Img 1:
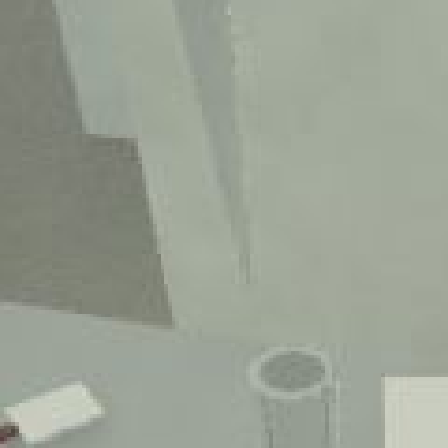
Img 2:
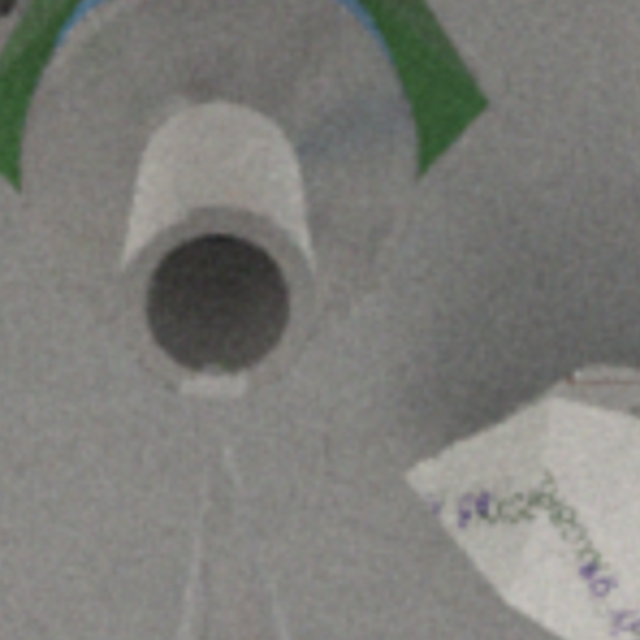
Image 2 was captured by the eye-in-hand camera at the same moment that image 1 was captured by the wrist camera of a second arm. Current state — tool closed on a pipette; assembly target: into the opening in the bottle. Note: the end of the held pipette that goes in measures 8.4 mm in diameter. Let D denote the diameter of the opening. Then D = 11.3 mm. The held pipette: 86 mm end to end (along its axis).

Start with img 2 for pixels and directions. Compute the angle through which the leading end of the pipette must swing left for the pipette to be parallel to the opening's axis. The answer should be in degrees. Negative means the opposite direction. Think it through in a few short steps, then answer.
Leading end at (219, 454)
30 mm back along its center line: (230, 604)
If it were straight, that would be at (218, 591)
The difference has a component of 12.4 px right
At about 15.98 px/mm, that's 12.4 / 15.98 = 0.8 mm
Its back end leans asin(0.8 / 30) = 2° that way, so its leading end points left
So: -2
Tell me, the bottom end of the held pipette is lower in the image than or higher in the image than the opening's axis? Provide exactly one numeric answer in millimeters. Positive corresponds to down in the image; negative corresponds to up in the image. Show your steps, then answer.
Leading end at (219, 454), opening at (217, 305)
Gap along the axis ≈ 12.6 mm
Pushed straight in, it lands at (219, 409)
Its miss has a component of 104.1 px down in the image
Scale that way ≈ 12.47 px/mm
Offset = 104.1 / 12.47 = 8.3 mm
So: 8.3
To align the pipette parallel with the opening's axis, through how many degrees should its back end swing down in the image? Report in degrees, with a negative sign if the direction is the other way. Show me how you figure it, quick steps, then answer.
Leading end at (219, 454)
30 mm back along its center line: (230, 604)
If it were straight, that would be at (218, 591)
The difference has a component of 12.8 px down in the image
At about 15.04 px/mm, that's 12.8 / 15.04 = 0.9 mm
Its back end leans asin(0.9 / 30) = 2° that way, so its leading end points up in the image
So: -2
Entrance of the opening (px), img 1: (292, 370)
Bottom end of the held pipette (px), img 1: (250, 286)
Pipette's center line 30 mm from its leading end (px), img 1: (218, 95)
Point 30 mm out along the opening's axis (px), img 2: (215, 409)
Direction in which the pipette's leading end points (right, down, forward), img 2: [0.00, -0.33, 0.94]
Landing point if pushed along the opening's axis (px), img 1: (258, 351)
